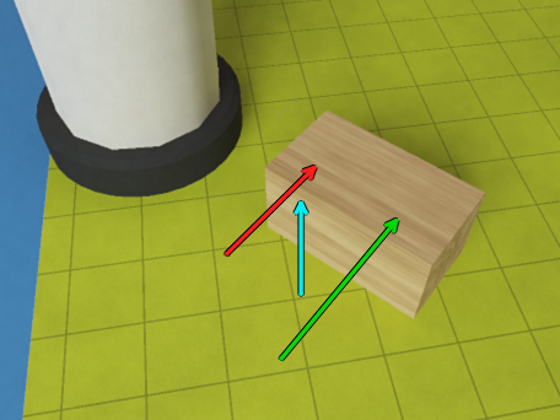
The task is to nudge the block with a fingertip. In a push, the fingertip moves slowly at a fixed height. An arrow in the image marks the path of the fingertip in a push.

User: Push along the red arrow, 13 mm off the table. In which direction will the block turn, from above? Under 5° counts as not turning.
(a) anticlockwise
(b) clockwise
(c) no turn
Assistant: b
